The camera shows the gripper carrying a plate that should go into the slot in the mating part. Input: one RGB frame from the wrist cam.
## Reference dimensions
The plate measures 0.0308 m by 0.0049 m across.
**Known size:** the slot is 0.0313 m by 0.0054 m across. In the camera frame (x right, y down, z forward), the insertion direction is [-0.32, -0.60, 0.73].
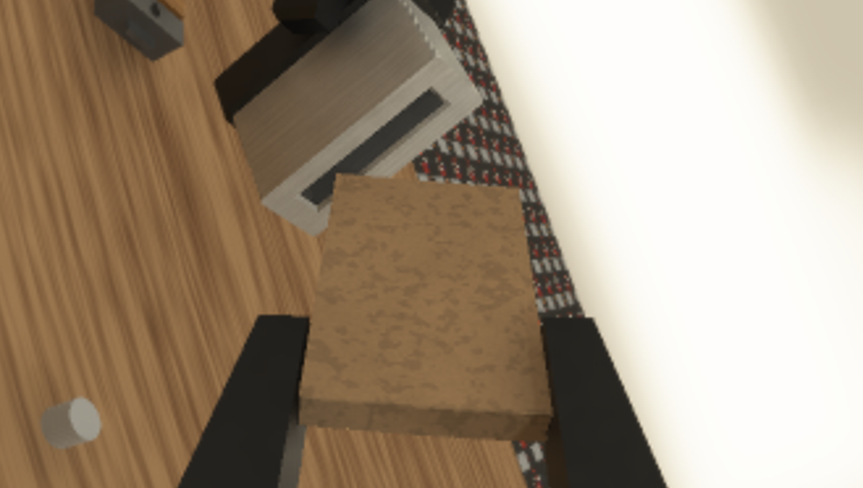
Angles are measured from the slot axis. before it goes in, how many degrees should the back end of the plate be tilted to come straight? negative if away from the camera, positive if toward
-23°

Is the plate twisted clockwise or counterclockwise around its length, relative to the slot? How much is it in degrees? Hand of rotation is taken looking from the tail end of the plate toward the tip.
clockwise, 43°

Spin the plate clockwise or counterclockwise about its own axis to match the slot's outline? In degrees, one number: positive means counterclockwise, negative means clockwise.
43

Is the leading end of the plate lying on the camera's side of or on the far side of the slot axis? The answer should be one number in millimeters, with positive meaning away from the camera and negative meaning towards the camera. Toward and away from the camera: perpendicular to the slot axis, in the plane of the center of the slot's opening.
-3

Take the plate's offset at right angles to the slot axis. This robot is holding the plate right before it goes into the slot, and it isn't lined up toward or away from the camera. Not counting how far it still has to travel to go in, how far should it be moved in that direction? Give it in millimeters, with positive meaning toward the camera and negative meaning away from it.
-3 mm

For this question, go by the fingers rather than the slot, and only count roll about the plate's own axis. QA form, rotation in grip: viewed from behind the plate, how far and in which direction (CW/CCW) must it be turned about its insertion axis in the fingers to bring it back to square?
5° CCW

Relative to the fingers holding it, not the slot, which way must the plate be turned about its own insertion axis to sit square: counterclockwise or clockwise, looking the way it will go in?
Counterclockwise

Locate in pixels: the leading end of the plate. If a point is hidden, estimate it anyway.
(426, 193)

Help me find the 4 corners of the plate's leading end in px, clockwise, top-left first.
(336, 172), (518, 187), (515, 212), (335, 198)

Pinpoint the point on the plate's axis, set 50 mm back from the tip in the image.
(424, 381)

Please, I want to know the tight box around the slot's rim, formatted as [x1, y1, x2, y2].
[300, 90, 446, 208]

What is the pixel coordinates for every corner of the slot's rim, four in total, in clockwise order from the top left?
(300, 196), (430, 90), (446, 105), (318, 208)

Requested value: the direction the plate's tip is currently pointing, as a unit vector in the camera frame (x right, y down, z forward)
[0.04, -0.39, 0.92]

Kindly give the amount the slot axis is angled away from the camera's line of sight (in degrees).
46°

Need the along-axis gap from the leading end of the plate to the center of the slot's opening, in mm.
17 mm

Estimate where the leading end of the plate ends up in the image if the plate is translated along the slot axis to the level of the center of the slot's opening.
(393, 128)
